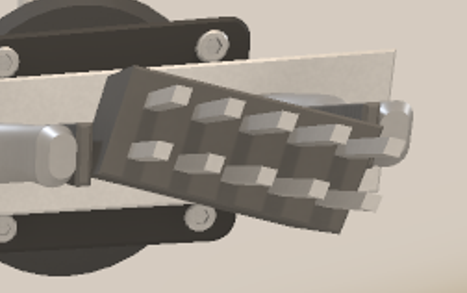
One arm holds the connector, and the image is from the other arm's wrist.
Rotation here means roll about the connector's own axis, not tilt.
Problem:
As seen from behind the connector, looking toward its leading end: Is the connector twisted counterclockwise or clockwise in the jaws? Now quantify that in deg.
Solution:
counterclockwise, 16.9°
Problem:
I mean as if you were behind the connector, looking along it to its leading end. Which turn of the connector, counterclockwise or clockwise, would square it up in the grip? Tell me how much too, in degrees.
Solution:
clockwise, 16.9°
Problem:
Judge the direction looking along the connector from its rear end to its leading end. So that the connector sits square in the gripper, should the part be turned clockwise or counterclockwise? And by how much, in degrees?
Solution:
clockwise, 16.9°
